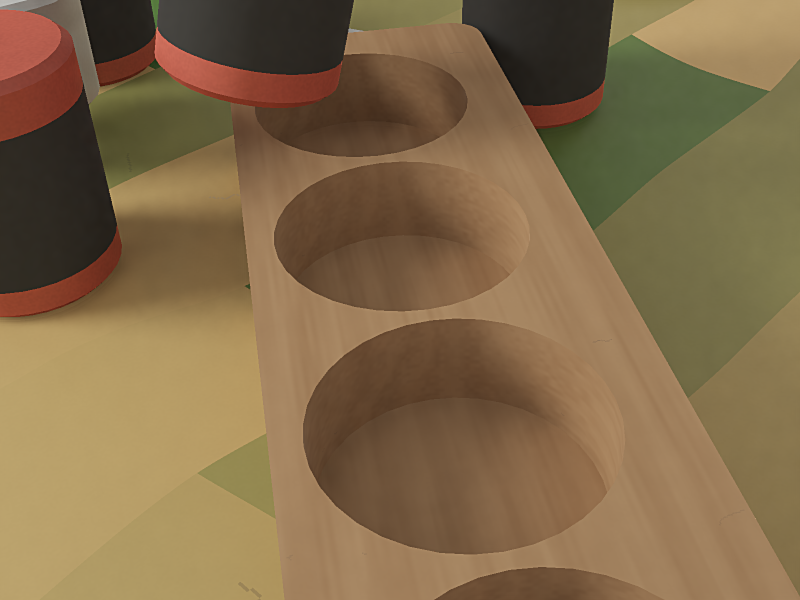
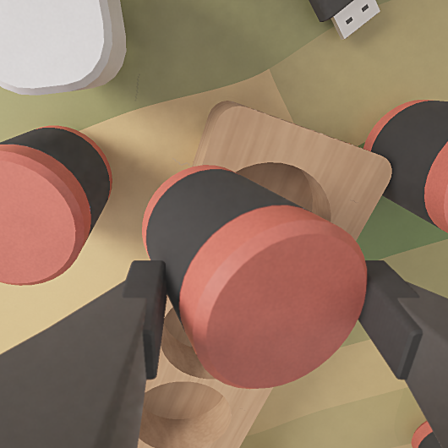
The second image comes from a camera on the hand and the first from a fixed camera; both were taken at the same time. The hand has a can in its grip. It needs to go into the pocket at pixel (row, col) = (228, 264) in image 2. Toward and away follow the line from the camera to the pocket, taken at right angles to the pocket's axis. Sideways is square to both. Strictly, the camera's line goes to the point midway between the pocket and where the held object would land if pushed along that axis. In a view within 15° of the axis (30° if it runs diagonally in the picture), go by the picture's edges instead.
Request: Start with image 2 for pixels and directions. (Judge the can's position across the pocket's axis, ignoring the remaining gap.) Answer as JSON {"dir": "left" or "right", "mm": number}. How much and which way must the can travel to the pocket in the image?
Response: {"dir": "right", "mm": 20}

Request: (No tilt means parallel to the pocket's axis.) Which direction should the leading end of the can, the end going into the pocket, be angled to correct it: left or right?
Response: right

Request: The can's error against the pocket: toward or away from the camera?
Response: Toward

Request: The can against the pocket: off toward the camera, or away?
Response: toward the camera
